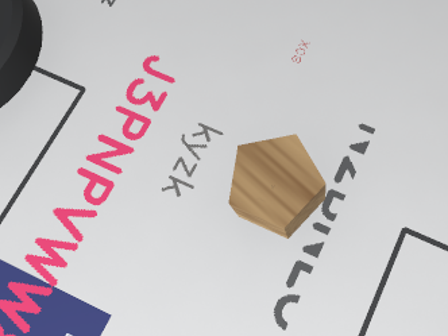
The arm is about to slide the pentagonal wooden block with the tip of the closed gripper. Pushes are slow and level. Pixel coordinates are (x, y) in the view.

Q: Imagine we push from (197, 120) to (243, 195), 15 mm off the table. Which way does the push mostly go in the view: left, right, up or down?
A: down

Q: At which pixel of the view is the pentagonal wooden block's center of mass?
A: (277, 186)

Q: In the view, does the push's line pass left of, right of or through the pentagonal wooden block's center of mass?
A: Left of it

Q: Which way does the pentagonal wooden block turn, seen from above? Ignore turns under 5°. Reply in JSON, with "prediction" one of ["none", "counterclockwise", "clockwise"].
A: {"prediction": "counterclockwise"}
